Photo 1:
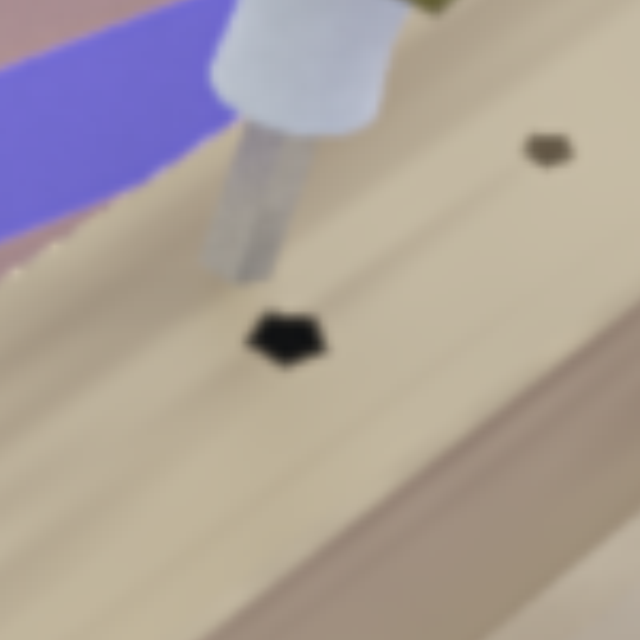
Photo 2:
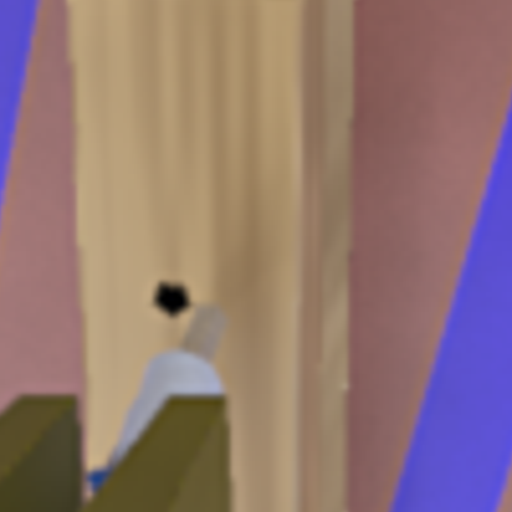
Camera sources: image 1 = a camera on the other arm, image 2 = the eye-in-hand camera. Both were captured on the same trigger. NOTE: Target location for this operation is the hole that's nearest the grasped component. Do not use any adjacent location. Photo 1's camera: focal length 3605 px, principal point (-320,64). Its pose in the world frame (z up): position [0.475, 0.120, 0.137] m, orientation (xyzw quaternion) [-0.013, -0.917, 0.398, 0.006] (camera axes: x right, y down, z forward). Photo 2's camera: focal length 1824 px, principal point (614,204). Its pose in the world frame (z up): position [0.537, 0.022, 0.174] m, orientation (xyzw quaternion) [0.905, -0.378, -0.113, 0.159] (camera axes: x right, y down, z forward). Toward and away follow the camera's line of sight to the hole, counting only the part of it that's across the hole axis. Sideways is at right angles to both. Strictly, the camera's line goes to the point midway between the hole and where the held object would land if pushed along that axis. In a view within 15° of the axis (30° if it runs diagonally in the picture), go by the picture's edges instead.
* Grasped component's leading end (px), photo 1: (234,265)
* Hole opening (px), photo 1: (287,338)
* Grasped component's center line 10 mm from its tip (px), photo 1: (295,82)
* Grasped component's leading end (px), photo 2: (210,314)
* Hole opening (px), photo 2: (171,298)
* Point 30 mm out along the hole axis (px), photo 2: (93,456)
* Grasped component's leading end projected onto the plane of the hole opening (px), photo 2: (213,308)
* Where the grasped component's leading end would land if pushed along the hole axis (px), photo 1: (233,287)

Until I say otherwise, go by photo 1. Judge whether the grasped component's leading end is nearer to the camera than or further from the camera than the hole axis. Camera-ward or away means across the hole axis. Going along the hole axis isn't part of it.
Further

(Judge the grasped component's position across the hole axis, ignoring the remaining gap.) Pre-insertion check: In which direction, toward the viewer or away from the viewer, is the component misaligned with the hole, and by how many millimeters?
Away from the viewer, 3.1 mm

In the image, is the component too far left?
Yes

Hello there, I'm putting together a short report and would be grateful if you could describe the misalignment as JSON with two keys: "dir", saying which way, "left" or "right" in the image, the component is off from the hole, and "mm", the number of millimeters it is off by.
{"dir": "left", "mm": 2.5}

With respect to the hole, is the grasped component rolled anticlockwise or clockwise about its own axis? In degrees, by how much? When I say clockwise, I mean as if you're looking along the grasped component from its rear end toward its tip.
Hard to tell from this view: somewhere between 2.0 degrees clockwise and 28.0 degrees anticlockwise. A closer look or another angle would help.

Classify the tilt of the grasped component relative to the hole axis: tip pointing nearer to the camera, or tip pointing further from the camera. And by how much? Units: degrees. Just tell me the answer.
9.4 degrees nearer

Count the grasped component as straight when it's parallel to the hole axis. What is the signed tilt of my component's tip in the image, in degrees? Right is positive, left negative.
-13.2°

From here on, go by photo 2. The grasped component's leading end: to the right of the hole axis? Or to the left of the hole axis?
Right

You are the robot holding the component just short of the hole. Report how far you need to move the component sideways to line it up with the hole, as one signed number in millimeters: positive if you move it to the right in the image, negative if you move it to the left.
-3.9 mm
